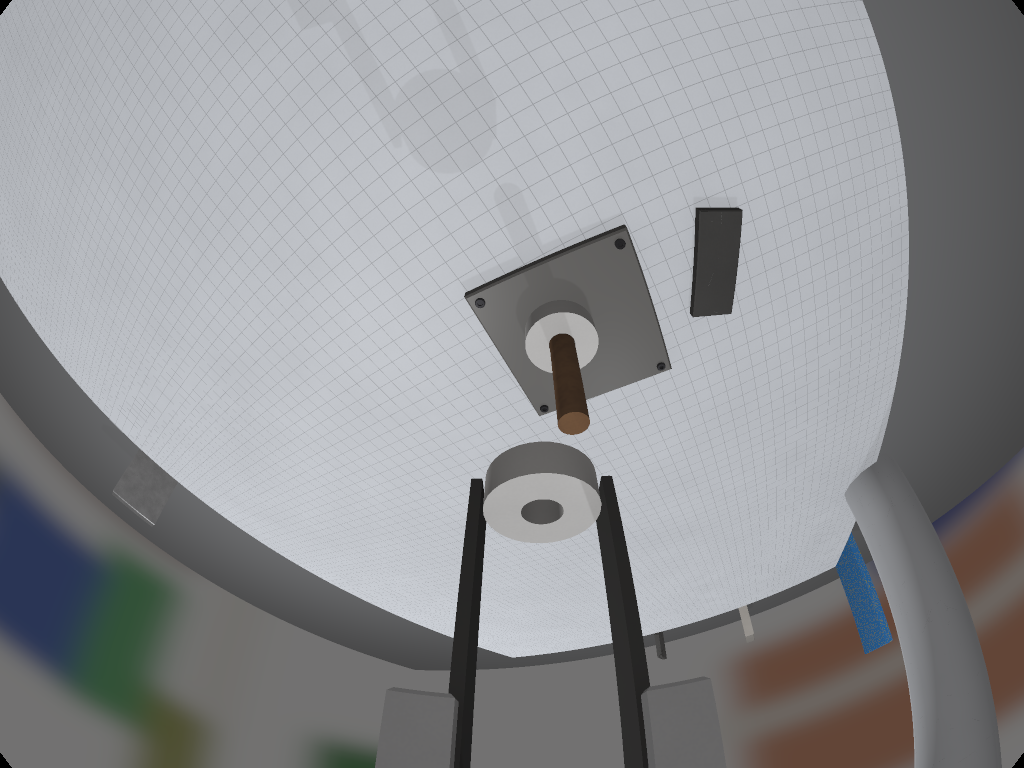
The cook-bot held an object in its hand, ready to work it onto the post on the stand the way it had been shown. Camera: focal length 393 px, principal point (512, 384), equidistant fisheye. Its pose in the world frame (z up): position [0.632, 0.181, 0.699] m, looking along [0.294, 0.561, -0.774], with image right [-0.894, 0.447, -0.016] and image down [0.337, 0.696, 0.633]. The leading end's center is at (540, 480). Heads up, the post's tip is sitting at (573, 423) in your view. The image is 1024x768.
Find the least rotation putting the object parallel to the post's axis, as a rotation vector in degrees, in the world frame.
[-4, 2, 0]
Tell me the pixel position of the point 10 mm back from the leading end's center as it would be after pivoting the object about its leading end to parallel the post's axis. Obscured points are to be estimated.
(542, 508)
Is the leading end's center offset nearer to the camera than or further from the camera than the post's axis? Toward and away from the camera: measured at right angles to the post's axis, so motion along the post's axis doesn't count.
Nearer
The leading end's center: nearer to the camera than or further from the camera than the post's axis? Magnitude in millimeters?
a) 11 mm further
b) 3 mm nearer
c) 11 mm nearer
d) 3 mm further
b
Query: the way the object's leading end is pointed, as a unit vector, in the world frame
[0.03, 0.07, -1.00]
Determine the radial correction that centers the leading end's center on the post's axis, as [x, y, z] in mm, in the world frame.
[-10.6, 7.0, 0.0]
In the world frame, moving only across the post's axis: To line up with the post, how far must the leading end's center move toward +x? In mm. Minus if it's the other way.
-11
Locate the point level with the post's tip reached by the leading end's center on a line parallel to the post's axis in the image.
(538, 420)
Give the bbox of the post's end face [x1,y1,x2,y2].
[557, 411, 589, 434]
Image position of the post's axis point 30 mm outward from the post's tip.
(583, 494)
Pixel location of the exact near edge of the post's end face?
(573, 412)
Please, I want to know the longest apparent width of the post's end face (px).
32
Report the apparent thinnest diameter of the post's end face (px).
23
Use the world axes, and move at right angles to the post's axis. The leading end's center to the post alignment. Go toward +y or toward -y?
+y
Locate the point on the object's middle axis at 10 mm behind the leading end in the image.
(542, 507)
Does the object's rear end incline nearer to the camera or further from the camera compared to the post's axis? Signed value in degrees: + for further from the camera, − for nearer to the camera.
-4
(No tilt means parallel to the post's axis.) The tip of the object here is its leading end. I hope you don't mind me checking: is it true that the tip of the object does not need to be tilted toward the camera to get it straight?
No
